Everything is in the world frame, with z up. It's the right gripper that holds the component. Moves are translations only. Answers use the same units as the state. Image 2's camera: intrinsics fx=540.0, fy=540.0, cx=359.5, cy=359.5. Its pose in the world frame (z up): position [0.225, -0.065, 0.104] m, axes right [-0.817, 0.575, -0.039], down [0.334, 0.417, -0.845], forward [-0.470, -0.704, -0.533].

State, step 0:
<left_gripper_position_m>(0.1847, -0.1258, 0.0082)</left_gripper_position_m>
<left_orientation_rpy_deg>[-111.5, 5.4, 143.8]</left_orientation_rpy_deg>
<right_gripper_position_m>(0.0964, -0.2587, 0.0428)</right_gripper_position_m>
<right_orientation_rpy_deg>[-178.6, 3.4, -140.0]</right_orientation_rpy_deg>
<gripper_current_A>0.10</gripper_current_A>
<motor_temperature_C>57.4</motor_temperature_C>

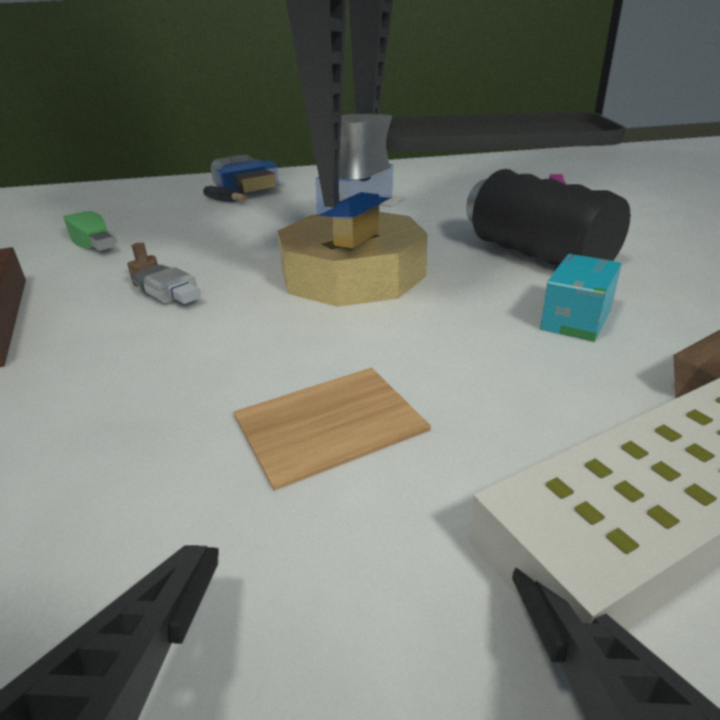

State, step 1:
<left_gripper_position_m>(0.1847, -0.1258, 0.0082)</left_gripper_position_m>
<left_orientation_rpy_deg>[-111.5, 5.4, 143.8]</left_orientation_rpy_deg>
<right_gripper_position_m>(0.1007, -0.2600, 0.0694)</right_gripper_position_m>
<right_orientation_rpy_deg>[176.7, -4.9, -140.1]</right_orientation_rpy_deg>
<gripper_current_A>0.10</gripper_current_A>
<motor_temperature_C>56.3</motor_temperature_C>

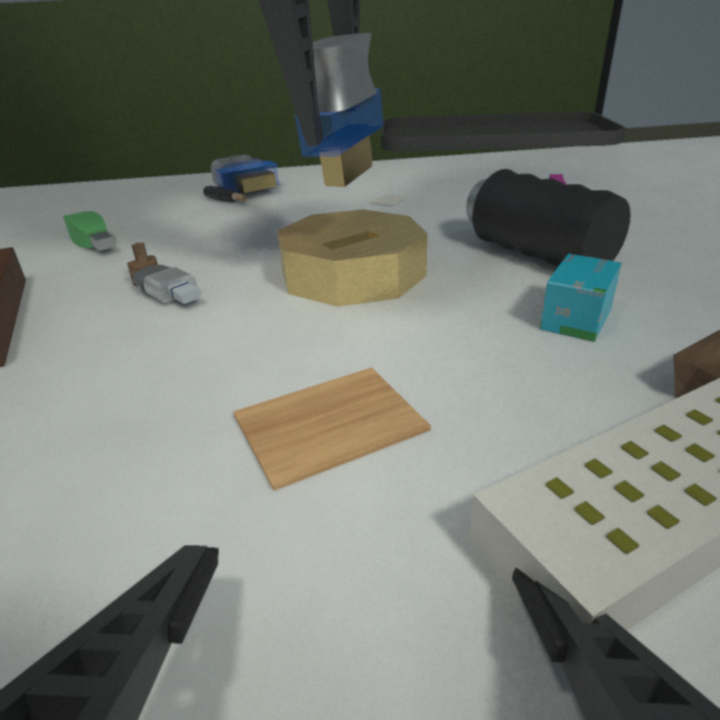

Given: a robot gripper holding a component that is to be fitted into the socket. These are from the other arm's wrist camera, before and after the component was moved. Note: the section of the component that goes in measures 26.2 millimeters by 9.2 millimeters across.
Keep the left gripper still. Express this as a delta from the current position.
(0.0000, 0.0000, 0.0000)
